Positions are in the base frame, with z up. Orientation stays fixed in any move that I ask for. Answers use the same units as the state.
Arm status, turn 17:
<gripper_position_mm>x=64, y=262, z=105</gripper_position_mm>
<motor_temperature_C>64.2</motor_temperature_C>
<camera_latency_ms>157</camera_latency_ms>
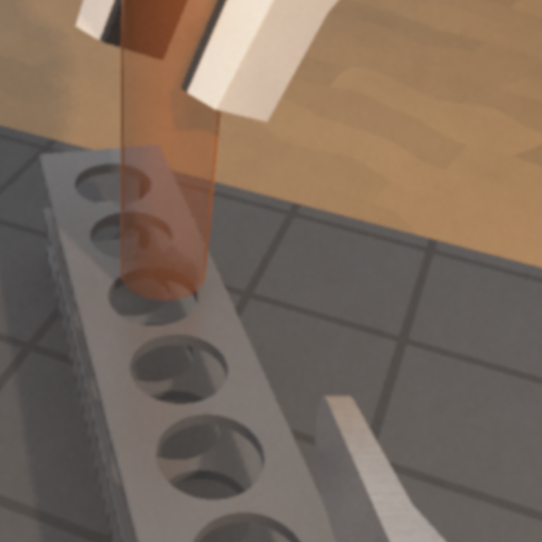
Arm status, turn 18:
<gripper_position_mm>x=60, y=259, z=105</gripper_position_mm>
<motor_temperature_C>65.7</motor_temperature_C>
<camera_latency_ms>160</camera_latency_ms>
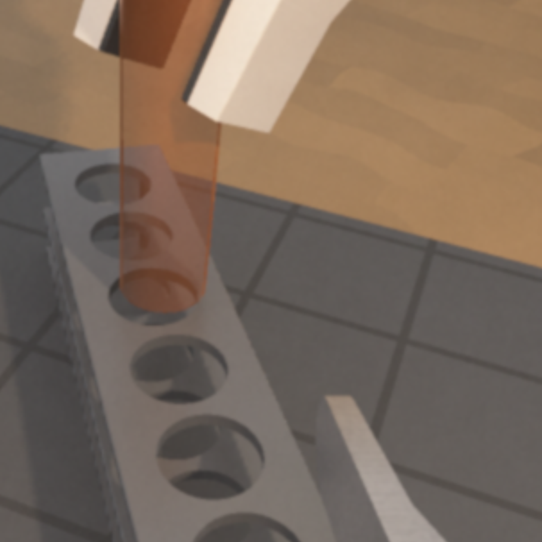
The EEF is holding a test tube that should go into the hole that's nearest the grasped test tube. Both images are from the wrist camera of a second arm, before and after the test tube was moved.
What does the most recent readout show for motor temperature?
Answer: 65.7 C

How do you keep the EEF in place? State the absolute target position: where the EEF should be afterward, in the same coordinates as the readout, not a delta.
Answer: x=60, y=259, z=105
